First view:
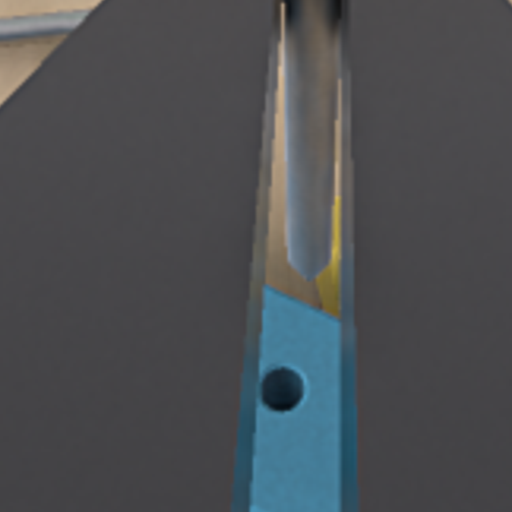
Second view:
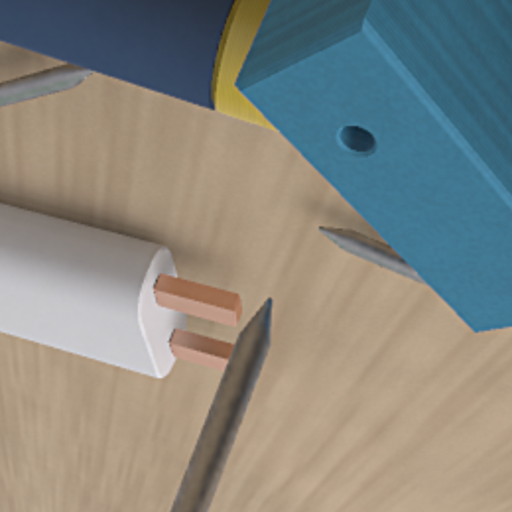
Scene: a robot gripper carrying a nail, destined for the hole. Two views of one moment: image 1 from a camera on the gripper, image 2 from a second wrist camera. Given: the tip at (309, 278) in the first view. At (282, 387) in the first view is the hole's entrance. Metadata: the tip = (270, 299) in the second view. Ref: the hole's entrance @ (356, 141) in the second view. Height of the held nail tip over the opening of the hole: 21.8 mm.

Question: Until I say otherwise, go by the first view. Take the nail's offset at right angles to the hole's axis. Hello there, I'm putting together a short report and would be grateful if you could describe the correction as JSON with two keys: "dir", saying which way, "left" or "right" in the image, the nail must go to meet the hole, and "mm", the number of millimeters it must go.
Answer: {"dir": "left", "mm": 2}
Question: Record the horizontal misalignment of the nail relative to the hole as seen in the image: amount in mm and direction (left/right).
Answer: 2 mm right
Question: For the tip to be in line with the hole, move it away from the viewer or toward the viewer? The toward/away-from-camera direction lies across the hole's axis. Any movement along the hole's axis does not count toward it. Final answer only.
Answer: toward
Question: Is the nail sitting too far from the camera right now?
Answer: Yes
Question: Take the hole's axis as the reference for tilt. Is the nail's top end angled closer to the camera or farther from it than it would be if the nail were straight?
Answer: It's angled closer to the camera.
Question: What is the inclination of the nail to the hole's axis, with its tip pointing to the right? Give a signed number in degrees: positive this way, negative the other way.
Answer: 0.7
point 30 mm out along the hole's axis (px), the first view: (284, 242)
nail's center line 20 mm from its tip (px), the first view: (310, 177)
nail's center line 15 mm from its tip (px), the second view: (225, 416)
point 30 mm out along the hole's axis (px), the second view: (263, 369)
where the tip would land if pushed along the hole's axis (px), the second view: (337, 136)
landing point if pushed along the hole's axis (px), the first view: (305, 379)
